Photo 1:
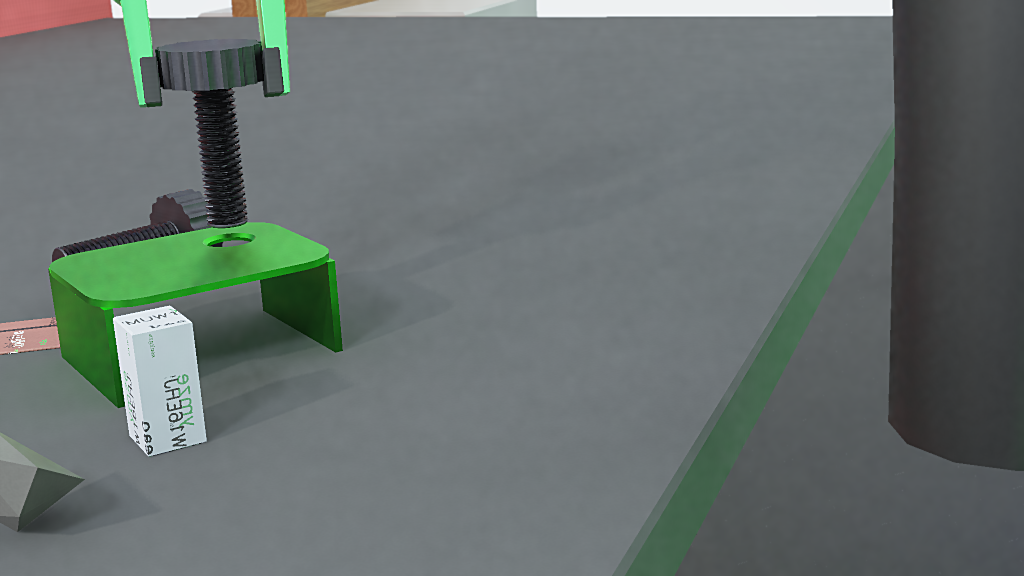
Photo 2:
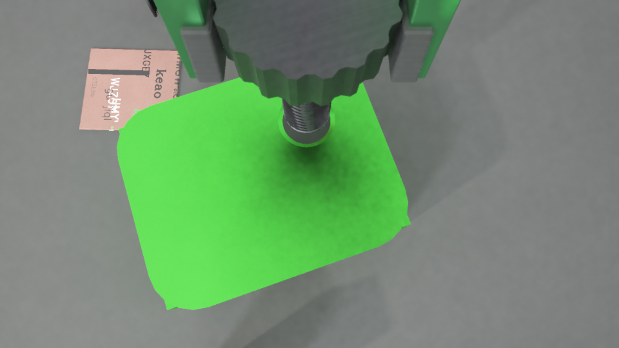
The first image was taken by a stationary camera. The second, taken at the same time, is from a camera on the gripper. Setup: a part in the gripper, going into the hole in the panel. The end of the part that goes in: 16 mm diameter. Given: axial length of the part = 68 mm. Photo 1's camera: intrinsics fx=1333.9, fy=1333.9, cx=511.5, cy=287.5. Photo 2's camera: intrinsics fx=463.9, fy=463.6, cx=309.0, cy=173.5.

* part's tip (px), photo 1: (227, 223)
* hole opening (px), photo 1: (229, 239)
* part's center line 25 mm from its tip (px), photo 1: (220, 159)
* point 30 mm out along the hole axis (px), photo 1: (220, 163)
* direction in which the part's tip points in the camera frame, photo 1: [0.04, 0.95, 0.30]
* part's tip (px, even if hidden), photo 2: (306, 111)
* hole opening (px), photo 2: (306, 119)
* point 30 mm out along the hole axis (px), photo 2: (306, 84)
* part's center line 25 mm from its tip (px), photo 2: (306, 80)
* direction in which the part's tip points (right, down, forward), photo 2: [-0.01, 0.23, 0.97]
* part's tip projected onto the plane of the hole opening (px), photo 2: (306, 118)
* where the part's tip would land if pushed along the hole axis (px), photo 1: (229, 239)
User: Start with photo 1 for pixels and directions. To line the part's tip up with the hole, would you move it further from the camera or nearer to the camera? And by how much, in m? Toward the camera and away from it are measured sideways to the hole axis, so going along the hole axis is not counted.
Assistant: 0.0004 m nearer
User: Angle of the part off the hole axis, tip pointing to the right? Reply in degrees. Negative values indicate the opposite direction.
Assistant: 0
